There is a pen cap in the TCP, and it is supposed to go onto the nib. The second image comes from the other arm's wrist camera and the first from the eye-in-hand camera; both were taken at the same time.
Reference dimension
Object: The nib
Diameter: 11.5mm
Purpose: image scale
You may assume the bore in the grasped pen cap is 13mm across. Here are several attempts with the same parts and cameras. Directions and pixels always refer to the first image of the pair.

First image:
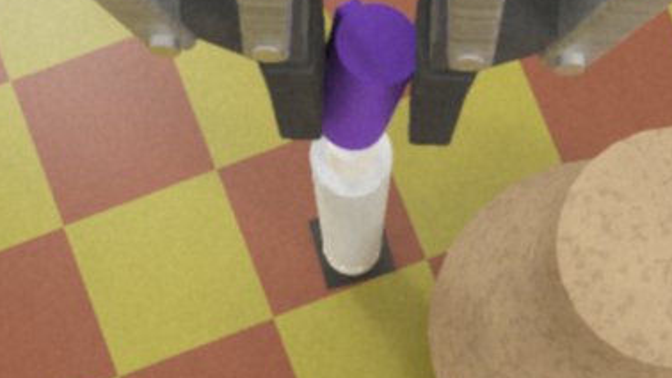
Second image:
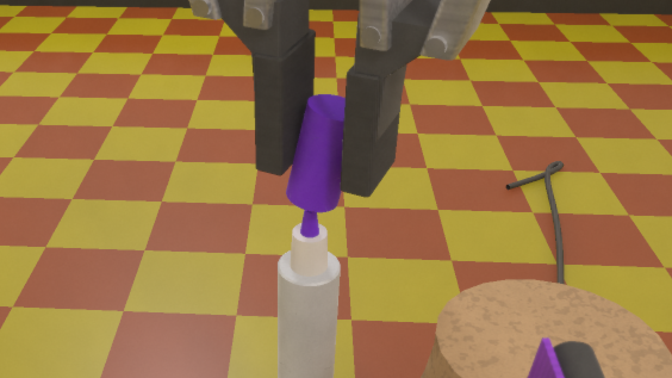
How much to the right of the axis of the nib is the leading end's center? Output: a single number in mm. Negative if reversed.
0.1
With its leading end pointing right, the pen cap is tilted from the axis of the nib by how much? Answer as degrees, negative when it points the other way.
-10
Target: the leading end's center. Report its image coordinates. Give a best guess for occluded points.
(351, 116)
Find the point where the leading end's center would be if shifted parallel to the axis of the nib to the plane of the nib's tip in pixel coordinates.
(351, 122)
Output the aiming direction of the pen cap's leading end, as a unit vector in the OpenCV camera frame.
[-0.19, 0.10, 0.98]
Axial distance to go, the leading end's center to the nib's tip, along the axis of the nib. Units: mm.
3.6 mm

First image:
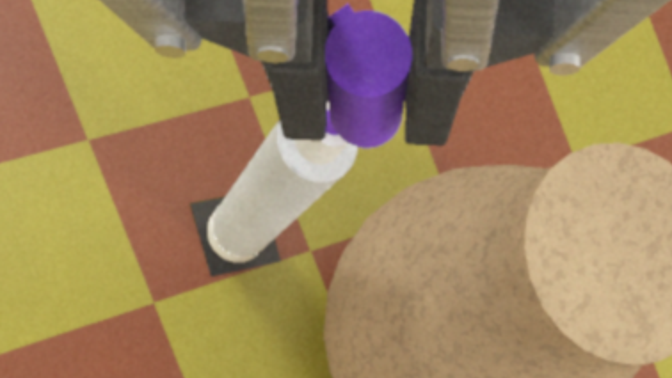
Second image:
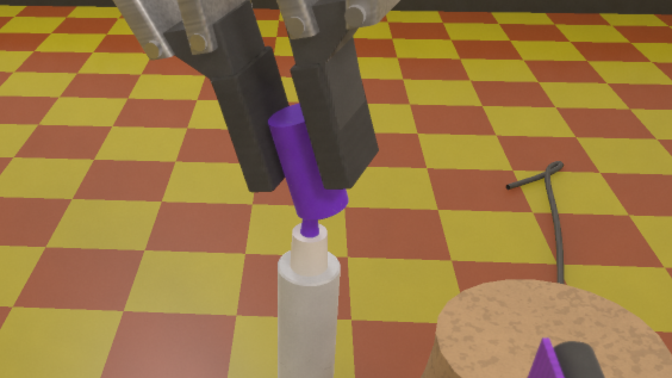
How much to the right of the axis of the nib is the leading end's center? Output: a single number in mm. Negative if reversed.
4.0
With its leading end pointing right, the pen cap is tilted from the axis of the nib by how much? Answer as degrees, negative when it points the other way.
18
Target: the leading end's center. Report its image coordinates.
(366, 111)
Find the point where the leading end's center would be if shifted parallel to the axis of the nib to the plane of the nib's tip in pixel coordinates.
(362, 115)
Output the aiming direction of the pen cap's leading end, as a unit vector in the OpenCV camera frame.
[-0.02, 0.00, 1.00]
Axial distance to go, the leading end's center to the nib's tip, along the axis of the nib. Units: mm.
2.4 mm

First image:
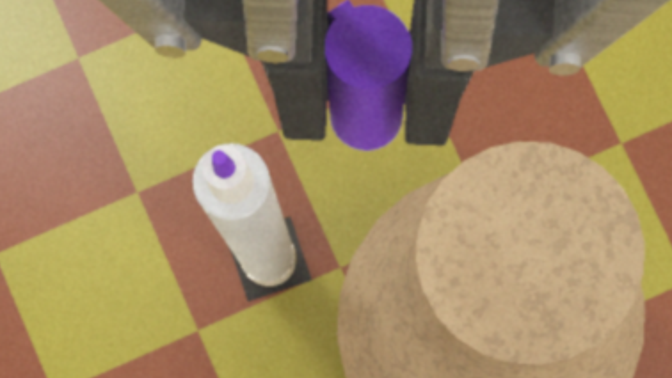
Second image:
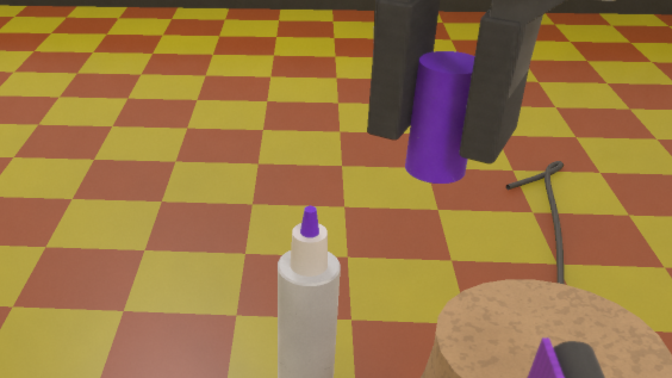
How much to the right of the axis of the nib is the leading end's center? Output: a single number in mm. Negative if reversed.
33.5
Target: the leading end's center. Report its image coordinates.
(366, 115)
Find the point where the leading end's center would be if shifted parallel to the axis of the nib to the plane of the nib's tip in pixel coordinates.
(365, 146)
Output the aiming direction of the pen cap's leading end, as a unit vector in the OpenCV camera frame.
[-0.02, 0.07, 1.00]
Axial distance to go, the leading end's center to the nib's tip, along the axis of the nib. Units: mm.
21.1 mm

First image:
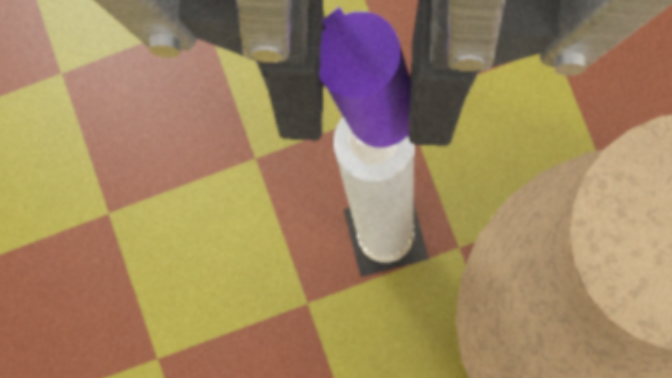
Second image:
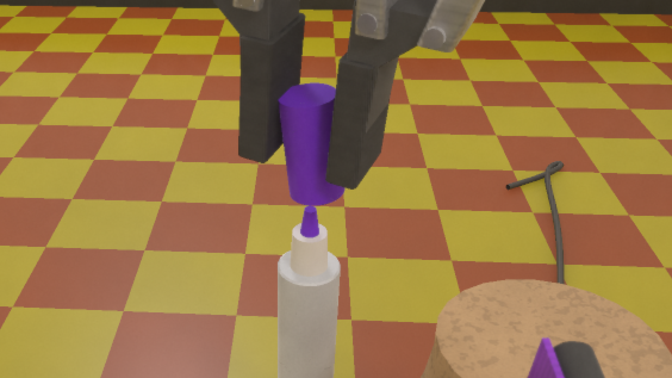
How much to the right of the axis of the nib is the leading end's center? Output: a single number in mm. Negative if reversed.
2.7
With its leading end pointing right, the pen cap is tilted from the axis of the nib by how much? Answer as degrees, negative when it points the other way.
7
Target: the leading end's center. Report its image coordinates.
(382, 111)
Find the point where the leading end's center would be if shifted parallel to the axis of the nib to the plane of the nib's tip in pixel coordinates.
(384, 126)
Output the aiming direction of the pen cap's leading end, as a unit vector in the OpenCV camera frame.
[0.17, 0.01, 0.99]
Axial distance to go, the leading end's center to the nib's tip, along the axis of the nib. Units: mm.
8.8 mm
